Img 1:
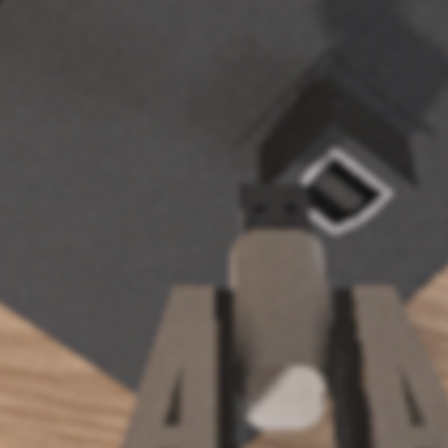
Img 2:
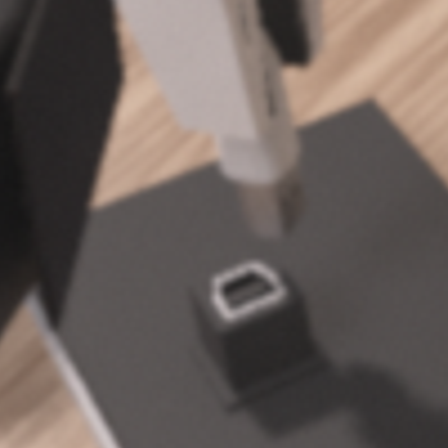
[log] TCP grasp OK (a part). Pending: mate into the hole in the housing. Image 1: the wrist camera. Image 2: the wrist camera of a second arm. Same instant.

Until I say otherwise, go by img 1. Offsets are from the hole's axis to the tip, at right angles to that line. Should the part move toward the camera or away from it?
away

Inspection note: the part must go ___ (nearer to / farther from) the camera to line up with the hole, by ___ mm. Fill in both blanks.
Farther from, 3.1 mm

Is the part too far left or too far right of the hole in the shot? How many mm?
Left, 8.0 mm

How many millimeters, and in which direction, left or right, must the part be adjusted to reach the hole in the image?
8.0 mm, right

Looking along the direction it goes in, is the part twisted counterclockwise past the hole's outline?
Yes.
